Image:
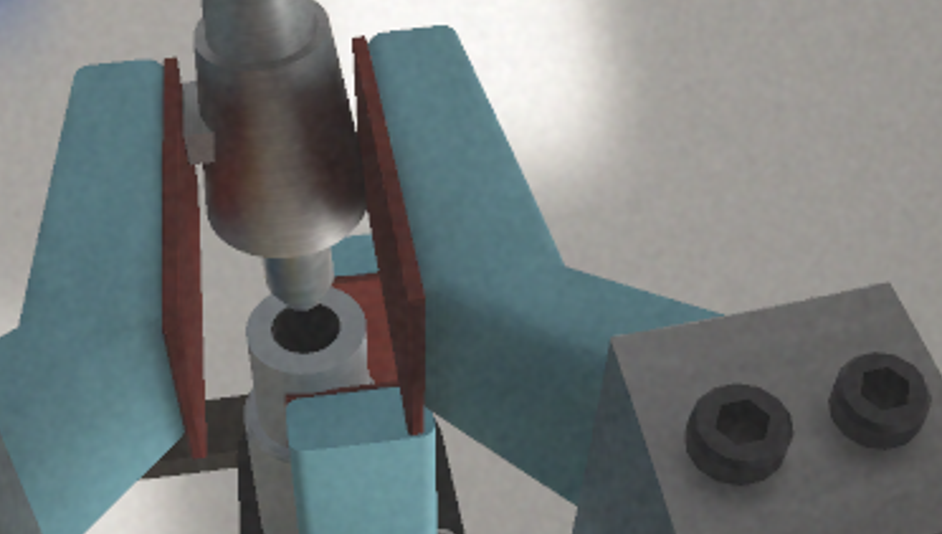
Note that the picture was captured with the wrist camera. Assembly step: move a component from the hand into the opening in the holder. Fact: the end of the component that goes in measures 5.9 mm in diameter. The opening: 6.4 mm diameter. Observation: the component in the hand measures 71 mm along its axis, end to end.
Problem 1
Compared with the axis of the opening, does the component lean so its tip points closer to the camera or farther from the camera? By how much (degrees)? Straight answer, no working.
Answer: 1° farther

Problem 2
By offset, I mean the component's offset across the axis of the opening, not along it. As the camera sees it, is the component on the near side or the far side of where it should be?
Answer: the near side

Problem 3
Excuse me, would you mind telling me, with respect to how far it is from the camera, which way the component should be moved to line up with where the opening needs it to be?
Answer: Farther from the camera

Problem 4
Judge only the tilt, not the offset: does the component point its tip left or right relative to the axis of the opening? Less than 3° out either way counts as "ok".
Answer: ok

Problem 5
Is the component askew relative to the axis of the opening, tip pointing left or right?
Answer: Right

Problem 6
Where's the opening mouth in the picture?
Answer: [305, 327]

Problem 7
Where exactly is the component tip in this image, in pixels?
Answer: [302, 296]

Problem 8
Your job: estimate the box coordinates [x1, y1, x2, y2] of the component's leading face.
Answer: [283, 281, 321, 310]

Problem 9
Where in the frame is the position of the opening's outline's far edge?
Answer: [303, 303]

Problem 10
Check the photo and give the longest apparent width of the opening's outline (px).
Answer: 65

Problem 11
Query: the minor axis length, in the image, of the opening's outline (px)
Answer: 48

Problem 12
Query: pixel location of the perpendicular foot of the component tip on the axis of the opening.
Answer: [298, 250]

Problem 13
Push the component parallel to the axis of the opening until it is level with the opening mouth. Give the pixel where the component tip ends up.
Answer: [310, 372]

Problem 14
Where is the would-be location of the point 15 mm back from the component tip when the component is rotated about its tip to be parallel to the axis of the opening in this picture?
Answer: [290, 169]
